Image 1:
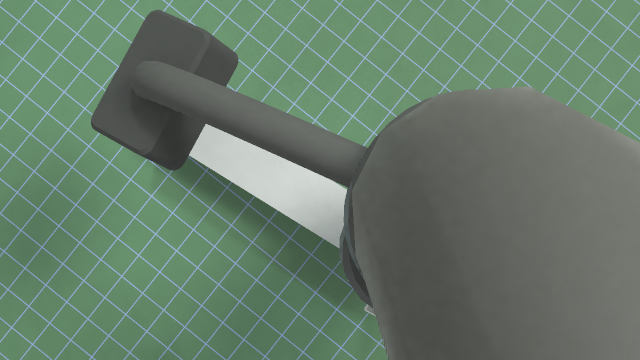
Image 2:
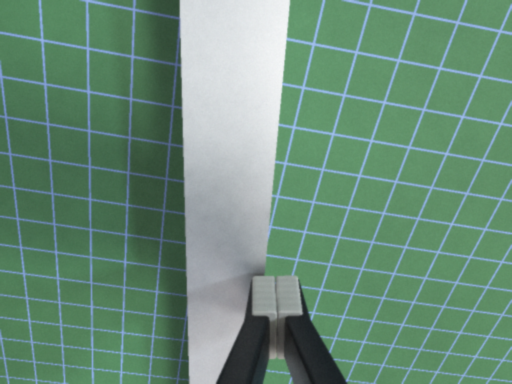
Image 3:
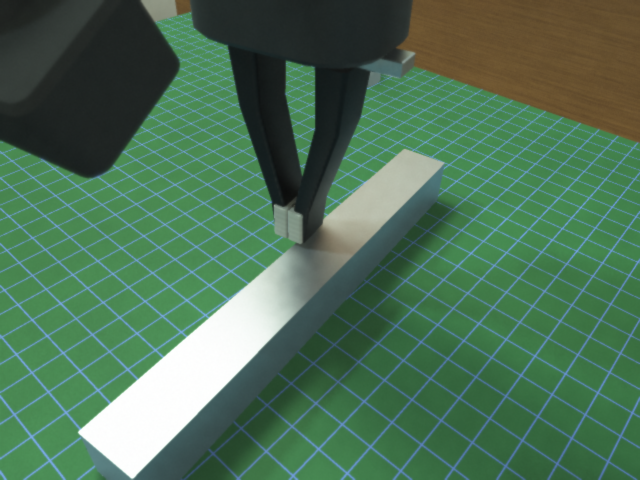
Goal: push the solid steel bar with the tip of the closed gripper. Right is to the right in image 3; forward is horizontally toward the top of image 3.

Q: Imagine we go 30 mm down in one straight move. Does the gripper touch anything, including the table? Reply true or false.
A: true
